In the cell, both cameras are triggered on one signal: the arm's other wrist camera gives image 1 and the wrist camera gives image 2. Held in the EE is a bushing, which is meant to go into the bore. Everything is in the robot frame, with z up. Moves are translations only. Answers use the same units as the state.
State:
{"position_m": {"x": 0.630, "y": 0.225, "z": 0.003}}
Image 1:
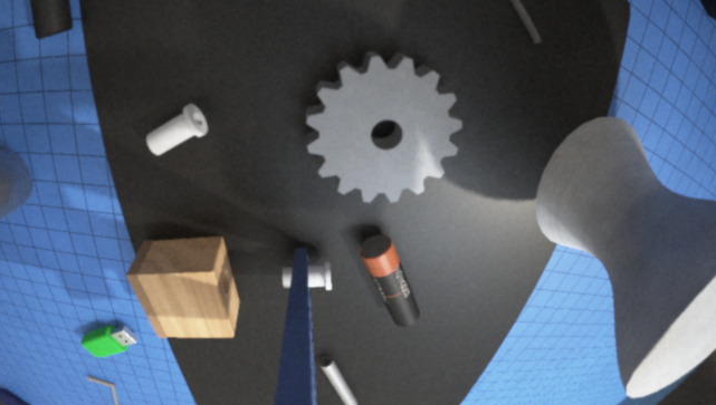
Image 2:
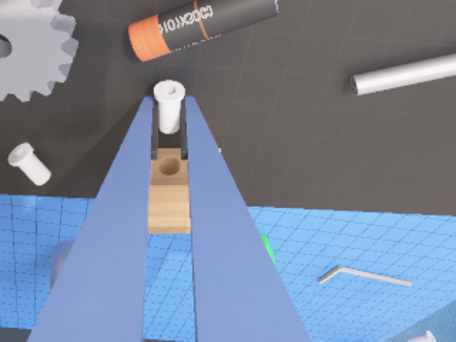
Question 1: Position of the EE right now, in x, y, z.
{"x": 0.630, "y": 0.225, "z": 0.003}
